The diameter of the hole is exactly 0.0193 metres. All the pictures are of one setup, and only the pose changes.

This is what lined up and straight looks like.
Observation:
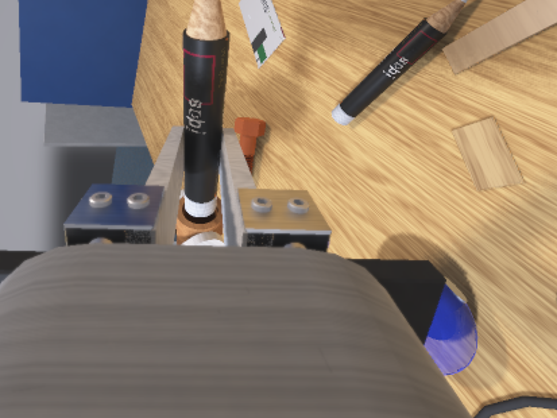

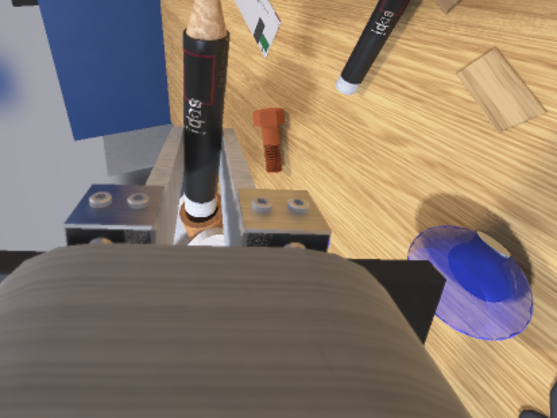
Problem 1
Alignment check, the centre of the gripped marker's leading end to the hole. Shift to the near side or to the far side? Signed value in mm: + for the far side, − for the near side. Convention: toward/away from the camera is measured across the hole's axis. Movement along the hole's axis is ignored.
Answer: 5.3
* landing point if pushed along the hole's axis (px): (204, 215)

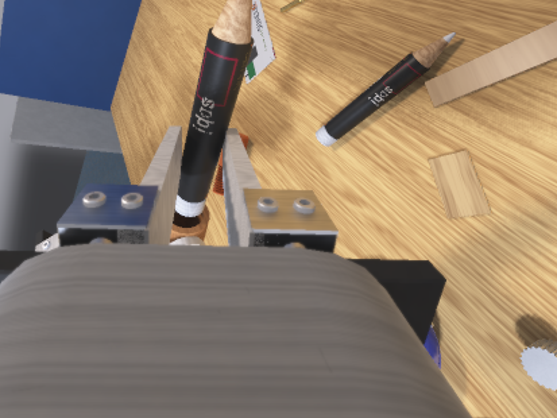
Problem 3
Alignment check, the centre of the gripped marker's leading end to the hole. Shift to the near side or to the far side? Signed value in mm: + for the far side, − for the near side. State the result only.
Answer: -2.8
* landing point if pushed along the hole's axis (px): (187, 209)

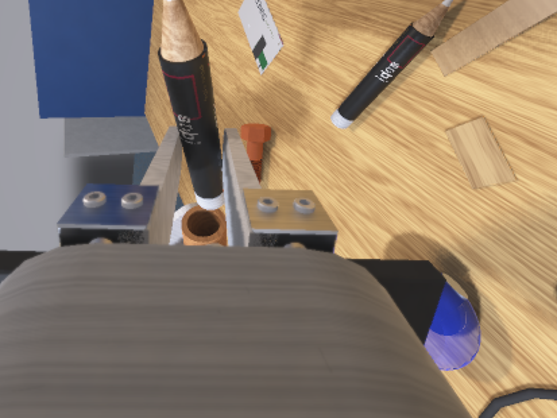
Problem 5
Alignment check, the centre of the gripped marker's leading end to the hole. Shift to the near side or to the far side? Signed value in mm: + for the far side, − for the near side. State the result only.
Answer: -2.4
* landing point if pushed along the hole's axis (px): (212, 218)

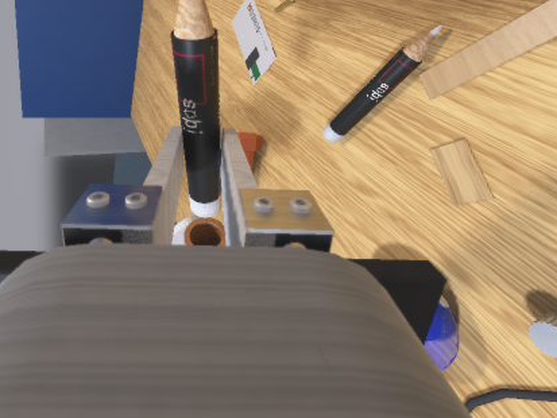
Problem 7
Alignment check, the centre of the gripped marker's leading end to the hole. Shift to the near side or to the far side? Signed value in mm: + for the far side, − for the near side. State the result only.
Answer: 3.3
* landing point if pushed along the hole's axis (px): (206, 240)

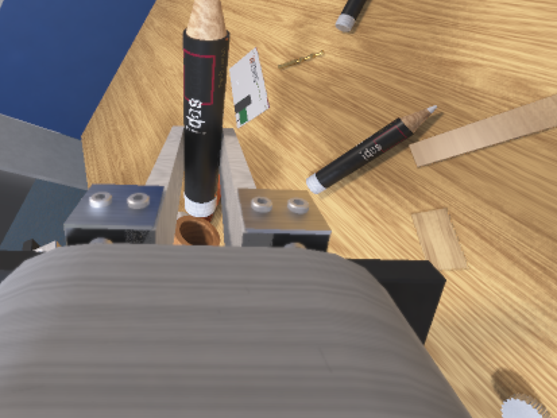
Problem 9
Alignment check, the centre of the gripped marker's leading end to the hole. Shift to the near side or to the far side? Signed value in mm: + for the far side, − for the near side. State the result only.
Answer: -5.7
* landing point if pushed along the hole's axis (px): (192, 222)

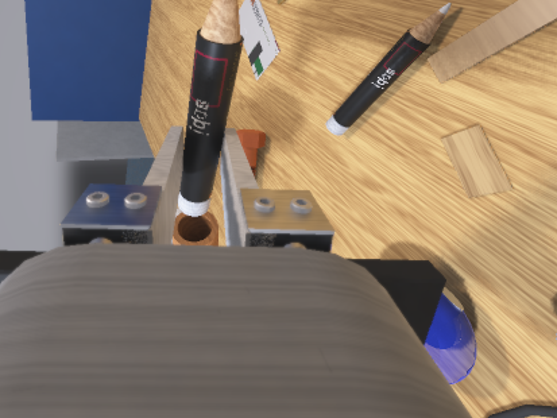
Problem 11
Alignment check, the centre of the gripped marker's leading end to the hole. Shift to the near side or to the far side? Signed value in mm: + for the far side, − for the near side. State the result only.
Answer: -1.7
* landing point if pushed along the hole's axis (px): (194, 224)

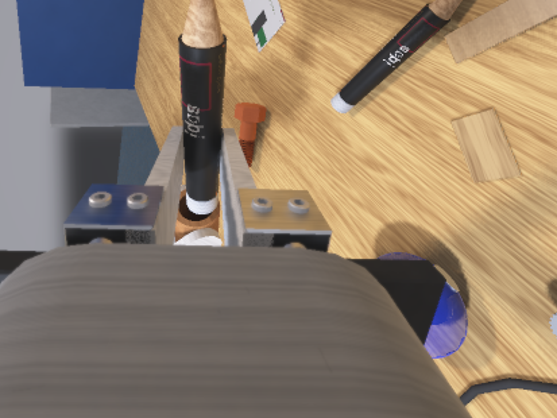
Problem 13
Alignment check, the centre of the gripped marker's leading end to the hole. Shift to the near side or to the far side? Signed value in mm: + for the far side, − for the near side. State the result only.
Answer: 0.2
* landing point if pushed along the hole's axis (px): (202, 205)
